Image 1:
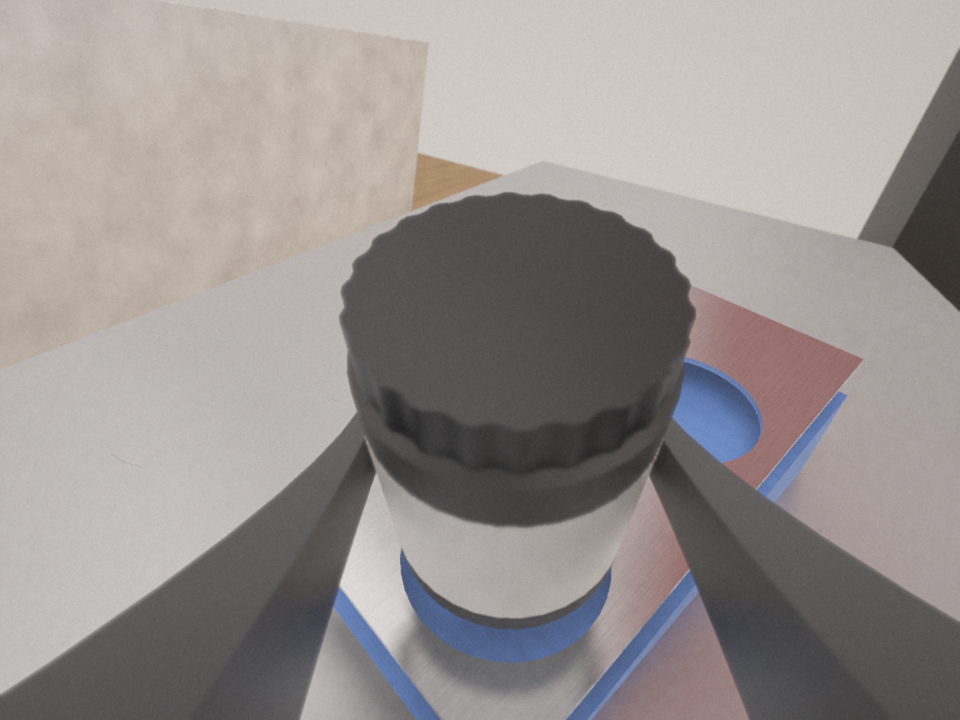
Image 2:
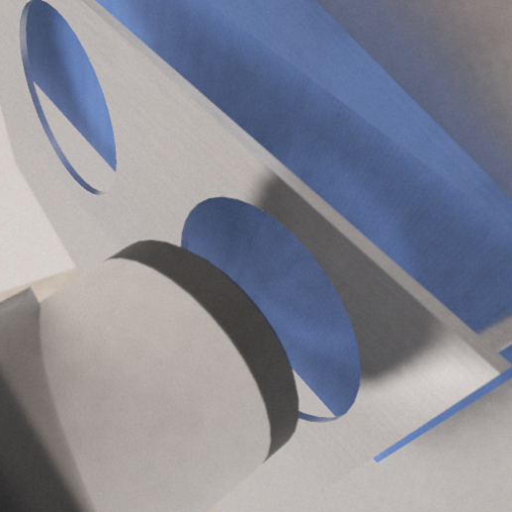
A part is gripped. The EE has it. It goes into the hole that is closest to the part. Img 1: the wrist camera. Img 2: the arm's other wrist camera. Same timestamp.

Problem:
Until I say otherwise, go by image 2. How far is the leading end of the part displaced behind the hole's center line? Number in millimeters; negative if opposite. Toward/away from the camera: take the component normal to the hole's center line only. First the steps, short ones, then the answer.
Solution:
Image 2: leading end at (197, 345), hole at (255, 313)
Image 1: leading end at (508, 515), hole at (505, 551)
Let g be the gap along the axis, d the offset away from image 2's camera, and s the offset downward in image 2
s ≈ -0.3 mm
In image 2 it looks 16.3 mm out along the axis: 0.88 g + 0.47 d = 16.3
In image 1 it looks -0.1 mm across the axis (right is positive): -0.5 d - 0.87 s = -0.1
Solving: g = 18.1 mm, d = 0.7 mm
Final answer: +0.7

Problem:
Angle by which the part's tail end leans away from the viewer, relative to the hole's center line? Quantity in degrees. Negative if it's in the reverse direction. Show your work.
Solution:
If it were straight, the part would be seen about 68° from end-on
It's seen about 61° from end-on
Its tail end leans 68 - 61 = 7° toward the viewer, so its leading end points away from the viewer
Final answer: -7

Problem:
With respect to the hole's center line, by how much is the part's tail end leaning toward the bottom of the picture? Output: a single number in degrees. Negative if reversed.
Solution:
+6
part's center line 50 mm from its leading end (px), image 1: (510, 414)
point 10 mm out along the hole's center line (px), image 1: (506, 533)
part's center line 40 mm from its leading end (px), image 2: (79, 433)
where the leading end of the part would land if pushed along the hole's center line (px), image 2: (253, 313)
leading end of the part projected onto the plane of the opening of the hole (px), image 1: (505, 549)

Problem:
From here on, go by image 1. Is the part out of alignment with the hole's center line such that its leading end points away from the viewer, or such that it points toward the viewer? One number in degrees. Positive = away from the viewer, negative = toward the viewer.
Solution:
+9

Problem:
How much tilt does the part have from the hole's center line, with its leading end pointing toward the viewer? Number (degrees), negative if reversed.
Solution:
-9

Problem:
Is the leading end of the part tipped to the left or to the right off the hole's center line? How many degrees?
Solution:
right, 1 deg
